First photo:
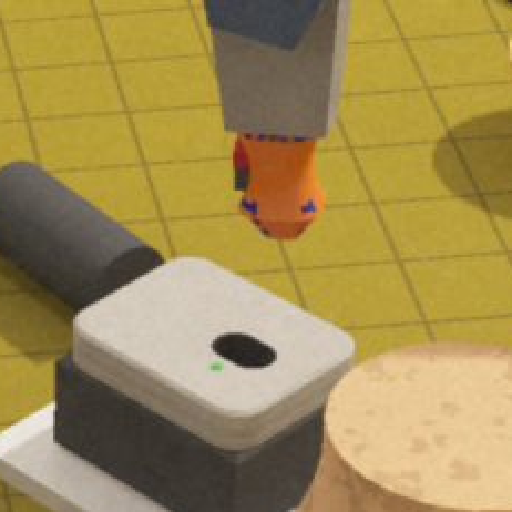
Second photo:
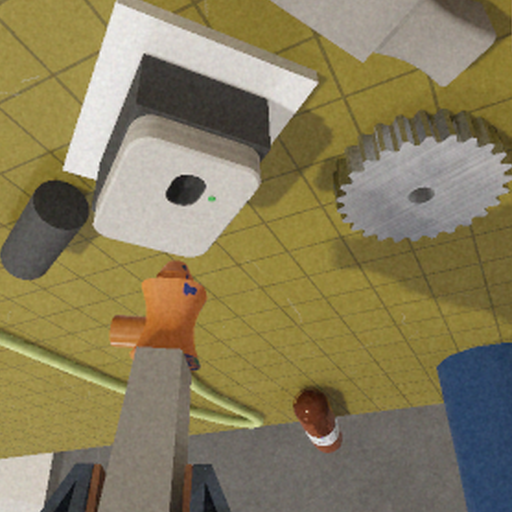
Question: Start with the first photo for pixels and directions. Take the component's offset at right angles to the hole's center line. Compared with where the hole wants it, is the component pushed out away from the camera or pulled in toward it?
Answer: Pulled in
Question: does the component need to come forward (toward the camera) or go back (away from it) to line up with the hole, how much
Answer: back, 1.2 mm
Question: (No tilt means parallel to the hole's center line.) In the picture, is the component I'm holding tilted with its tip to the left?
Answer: No
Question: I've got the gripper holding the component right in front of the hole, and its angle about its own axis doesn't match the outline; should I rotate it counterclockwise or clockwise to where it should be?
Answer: Rotate it 27° clockwise.
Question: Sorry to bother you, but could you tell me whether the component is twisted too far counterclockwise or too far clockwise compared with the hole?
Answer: Counterclockwise
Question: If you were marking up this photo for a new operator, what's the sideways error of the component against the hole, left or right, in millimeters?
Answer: Right, 5.2 mm
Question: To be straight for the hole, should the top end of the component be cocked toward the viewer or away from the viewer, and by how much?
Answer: Toward the viewer, 5°
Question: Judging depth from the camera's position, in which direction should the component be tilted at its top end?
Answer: Toward the camera's position
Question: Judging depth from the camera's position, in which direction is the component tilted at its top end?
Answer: Away from the camera's position
